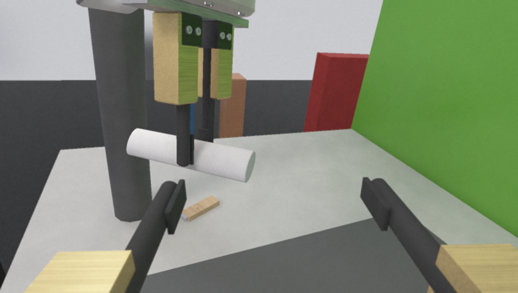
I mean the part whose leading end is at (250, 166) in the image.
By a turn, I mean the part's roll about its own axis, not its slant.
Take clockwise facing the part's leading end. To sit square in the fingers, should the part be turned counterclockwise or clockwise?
counterclockwise

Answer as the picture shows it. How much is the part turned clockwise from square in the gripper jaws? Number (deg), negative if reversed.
32

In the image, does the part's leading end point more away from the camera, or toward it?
toward

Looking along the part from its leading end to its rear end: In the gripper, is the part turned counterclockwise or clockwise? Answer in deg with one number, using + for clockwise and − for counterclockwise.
32

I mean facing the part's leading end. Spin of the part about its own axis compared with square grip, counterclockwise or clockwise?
clockwise
